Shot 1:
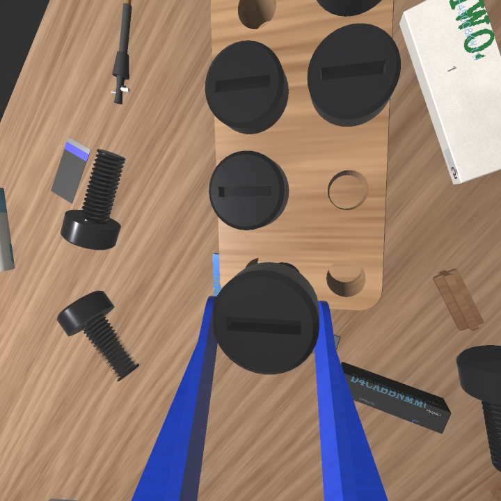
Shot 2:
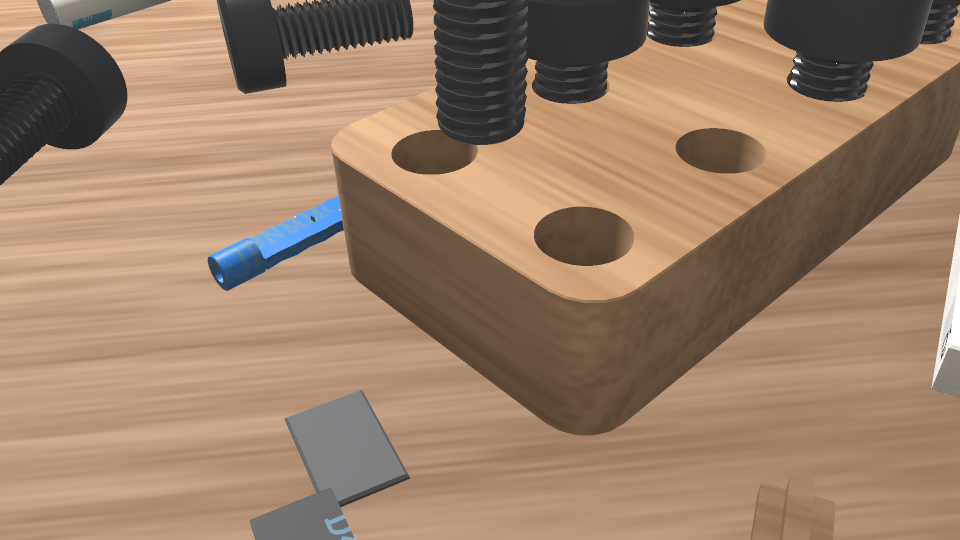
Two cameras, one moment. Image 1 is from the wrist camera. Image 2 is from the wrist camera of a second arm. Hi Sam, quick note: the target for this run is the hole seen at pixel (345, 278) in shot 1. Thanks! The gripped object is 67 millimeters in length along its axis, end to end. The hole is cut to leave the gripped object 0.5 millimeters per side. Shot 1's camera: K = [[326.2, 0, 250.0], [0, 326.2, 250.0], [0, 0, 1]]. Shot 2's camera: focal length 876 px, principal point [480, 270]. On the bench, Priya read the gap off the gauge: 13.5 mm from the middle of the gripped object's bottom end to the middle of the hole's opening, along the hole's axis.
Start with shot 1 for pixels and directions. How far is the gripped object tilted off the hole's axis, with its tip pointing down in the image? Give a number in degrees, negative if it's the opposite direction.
0
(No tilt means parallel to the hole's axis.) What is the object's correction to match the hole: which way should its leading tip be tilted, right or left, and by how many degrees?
Right, 3 degrees
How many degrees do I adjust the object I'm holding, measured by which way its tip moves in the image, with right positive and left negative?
3°
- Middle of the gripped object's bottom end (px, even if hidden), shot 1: [283, 279]
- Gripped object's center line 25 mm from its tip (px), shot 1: [278, 292]
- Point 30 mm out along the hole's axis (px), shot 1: [347, 293]
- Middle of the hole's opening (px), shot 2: [583, 234]
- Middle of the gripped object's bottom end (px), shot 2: [481, 122]
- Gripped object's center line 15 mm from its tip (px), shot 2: [481, 61]
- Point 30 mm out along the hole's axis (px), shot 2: [590, 106]
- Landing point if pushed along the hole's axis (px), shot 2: [482, 174]
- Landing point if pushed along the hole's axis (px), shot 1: [287, 274]
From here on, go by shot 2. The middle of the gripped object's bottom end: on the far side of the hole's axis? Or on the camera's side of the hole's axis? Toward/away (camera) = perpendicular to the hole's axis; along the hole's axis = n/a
Far side
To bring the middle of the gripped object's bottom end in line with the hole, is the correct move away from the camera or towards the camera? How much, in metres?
0.023 m towards
